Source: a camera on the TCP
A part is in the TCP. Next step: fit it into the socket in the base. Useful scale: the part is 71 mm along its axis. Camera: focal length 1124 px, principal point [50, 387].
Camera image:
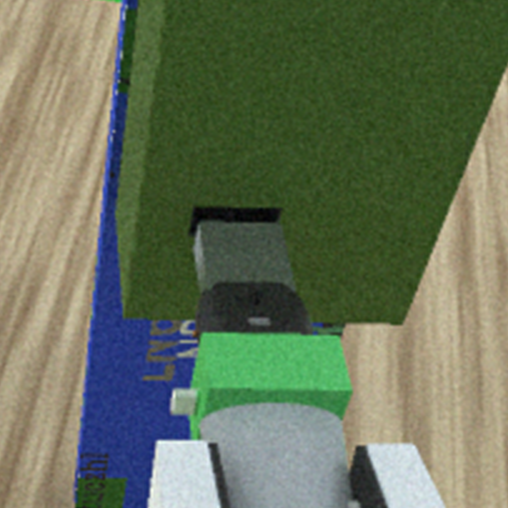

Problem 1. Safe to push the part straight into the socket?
Yes. It's lined up and straight, so push it straight in.
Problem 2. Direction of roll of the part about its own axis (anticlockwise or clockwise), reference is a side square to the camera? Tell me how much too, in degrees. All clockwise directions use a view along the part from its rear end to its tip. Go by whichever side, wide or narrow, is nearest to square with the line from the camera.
clockwise, 17°
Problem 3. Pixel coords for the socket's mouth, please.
[234, 222]
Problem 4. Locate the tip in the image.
[236, 234]
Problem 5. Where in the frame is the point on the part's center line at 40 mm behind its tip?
[274, 446]
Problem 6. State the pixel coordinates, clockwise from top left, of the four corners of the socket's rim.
[195, 207], [280, 209], [273, 237], [190, 235]
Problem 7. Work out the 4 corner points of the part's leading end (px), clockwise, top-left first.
[200, 221], [278, 223], [272, 247], [195, 245]
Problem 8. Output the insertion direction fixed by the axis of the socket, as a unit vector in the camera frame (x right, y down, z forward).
[-0.01, -0.76, 0.65]
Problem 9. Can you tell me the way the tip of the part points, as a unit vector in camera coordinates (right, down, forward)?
[-0.01, -0.76, 0.65]
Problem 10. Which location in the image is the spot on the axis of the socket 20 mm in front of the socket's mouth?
[251, 317]
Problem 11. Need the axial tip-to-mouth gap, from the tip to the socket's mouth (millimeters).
2.7 mm
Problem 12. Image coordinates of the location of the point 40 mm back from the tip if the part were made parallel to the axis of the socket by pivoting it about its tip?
[274, 446]
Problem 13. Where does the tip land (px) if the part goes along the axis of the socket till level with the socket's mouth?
[234, 222]
